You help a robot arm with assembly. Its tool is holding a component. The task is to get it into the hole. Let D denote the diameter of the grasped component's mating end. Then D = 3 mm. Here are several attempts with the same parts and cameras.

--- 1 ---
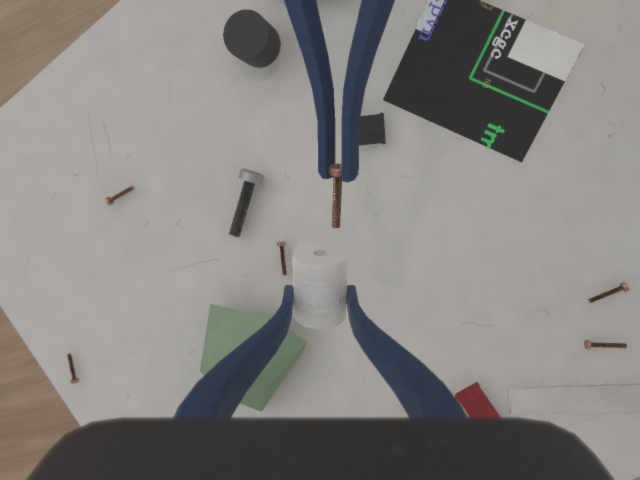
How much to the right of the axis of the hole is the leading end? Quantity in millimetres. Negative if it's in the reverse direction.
5.2
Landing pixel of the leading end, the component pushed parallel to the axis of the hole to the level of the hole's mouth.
(335, 242)
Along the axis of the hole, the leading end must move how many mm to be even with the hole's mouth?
6.0 mm

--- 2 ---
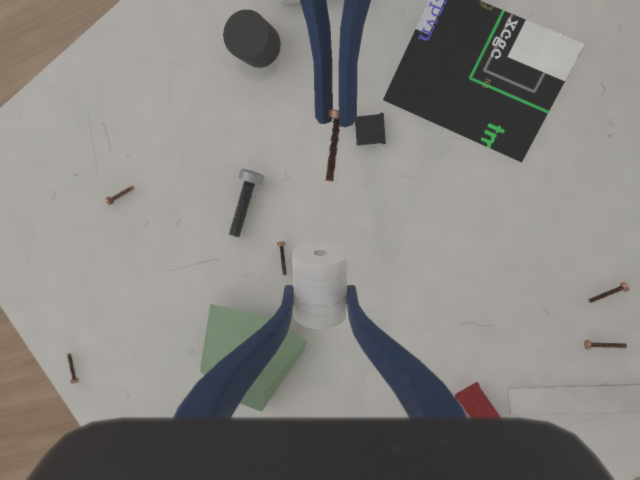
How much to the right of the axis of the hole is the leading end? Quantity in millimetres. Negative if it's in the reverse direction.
2.9
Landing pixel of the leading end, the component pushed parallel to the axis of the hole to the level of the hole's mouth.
(328, 247)
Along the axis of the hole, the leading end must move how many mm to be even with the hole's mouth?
23.5 mm

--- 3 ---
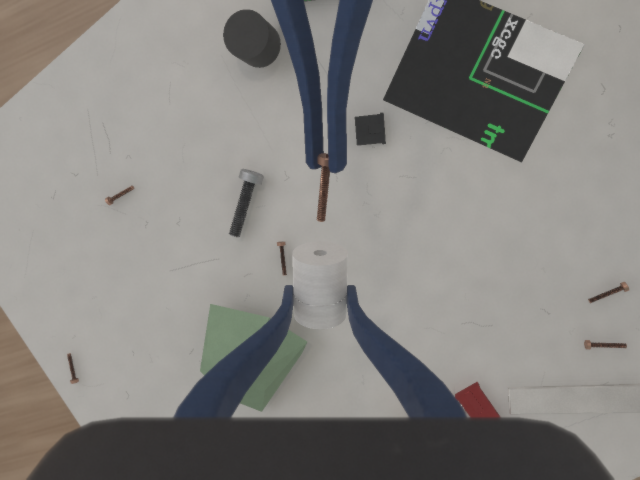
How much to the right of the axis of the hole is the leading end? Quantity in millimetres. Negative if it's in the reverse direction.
0.3
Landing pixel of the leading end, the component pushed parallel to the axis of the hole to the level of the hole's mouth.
(320, 249)
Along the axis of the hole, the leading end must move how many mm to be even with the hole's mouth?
10.4 mm

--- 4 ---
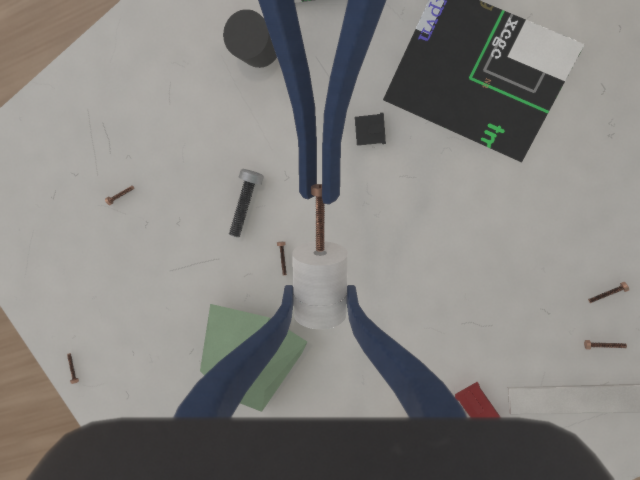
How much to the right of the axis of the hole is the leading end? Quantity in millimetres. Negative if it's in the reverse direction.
0.0
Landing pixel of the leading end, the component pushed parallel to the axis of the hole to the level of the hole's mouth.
(320, 252)
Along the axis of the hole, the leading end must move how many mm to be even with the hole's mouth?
1.1 mm

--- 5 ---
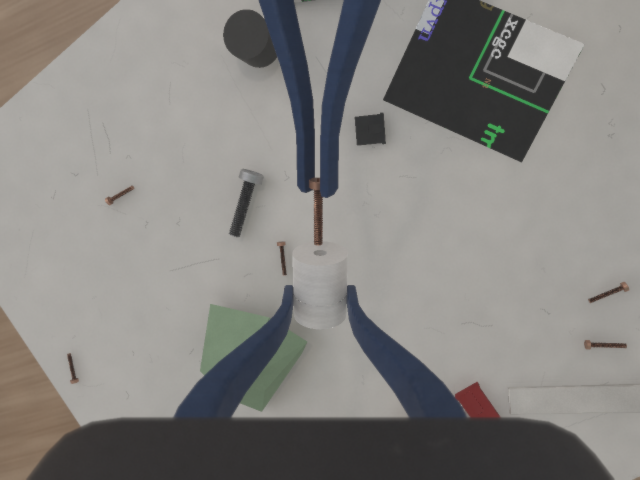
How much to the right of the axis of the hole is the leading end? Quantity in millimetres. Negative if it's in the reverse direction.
-0.6
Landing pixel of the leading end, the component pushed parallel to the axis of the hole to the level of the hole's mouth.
(318, 252)
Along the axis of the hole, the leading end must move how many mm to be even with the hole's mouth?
3.2 mm
